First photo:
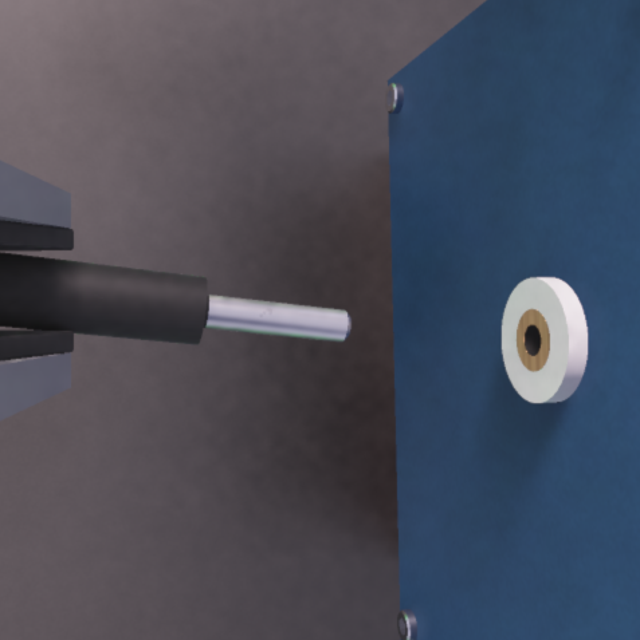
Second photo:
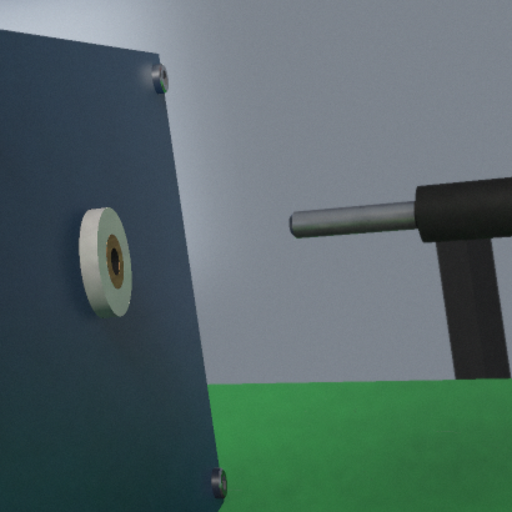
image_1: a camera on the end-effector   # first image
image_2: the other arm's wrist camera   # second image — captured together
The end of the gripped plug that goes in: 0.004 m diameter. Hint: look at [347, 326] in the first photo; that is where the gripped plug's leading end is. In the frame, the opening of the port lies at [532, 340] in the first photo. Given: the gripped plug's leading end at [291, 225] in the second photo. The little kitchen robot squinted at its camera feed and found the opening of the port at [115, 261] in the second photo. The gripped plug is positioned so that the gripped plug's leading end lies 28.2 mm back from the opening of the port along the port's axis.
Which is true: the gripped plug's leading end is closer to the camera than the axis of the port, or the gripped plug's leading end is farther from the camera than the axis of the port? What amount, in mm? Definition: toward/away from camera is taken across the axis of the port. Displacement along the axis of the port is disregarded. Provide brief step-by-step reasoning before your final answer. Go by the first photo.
The first photo: tip at [347, 326], port at [532, 340]
The second photo: tip at [291, 225], port at [115, 261]
Let g be the gap along the axis, d the offset away from the first photo's camera, and s the offset downward in the first photo
s ≈ -2.3 mm
In the first photo it looks 22.5 mm out along the axis: 0.85 g + 0.53 d + 0.01 s = 22.5
In the second photo it looks -2.5 mm across the axis (down is positive): 1.0 d - 0.09 s = -2.5
Solving: g = 28.2 mm, d = -2.7 mm
Final answer: 2.7 mm closer
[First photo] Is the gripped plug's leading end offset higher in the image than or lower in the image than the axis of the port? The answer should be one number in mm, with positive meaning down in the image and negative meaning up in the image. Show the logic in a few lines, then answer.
Tip at [347, 326], port at [532, 340]
Gap along the axis ≈ 28.2 mm
Pushed straight in, it lands at [543, 323]
Its miss has a component of 16.7 px up in the image
Scale that way ≈ 7.25 px/mm
Offset = 16.7 / 7.25 = 2.3 mm
Final answer: -2.3
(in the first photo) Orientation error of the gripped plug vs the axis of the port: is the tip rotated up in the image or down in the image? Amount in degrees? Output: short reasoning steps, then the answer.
Tip at [347, 326]
30 mm back along its center line: [93, 299]
If it were straight, that would be at [91, 330]
The difference has a component of 31.8 px up in the image
At about 8.96 px/mm, that's 31.8 / 8.96 = 3.5 mm
Its rear end leans asin(3.5 / 30) = 7° that way, so its tip points down in the image
Final answer: 7° down
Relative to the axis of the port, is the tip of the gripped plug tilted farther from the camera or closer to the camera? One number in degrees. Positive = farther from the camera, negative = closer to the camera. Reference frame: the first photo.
-1
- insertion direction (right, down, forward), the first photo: [0.93, 0.00, 0.36]
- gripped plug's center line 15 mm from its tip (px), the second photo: [398, 216]
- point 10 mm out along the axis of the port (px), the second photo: [176, 255]
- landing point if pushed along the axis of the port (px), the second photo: [108, 246]
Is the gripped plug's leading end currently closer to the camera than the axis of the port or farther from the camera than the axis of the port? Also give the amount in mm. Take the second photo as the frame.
2.5 mm closer
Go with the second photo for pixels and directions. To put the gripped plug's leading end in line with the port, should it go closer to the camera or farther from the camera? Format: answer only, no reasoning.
farther
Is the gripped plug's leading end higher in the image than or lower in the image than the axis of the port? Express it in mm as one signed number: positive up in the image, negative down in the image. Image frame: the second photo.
2.5
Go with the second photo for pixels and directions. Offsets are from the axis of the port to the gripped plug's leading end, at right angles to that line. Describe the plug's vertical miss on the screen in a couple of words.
Too far up
